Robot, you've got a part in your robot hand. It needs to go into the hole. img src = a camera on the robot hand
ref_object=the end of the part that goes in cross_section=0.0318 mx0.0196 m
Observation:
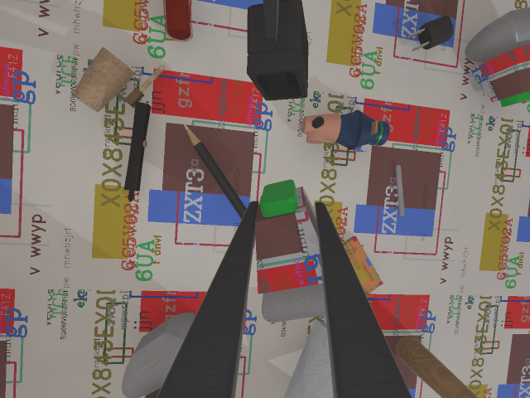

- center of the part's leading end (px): (277, 190)
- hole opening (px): (280, 86)
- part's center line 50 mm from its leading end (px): (296, 261)
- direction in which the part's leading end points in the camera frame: [-0.26, -0.89, -0.37]
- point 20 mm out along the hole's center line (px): (280, 124)
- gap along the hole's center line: 55.9 mm
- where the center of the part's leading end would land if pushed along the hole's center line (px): (278, 92)
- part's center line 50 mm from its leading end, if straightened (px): (276, 277)
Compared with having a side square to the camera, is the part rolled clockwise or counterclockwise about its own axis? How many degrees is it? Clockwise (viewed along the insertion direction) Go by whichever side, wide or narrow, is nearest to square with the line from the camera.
counterclockwise, 7°
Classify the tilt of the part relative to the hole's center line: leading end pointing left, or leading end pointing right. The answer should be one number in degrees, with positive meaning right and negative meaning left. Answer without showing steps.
-15
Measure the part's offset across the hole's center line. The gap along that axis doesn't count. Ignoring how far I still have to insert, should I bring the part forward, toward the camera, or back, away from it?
I should bring it forward.
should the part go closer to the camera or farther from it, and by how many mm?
closer to the camera, 7.3 mm
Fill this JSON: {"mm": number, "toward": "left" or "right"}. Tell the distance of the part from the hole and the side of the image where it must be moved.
{"mm": 0.8, "toward": "right"}
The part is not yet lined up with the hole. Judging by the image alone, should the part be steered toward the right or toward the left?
Toward the right
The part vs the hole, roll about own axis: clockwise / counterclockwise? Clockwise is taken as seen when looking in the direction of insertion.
clockwise
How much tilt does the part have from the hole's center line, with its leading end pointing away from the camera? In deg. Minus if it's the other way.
-22
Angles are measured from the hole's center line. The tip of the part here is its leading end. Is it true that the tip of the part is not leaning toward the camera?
No
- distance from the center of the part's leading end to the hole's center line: 7.3 mm
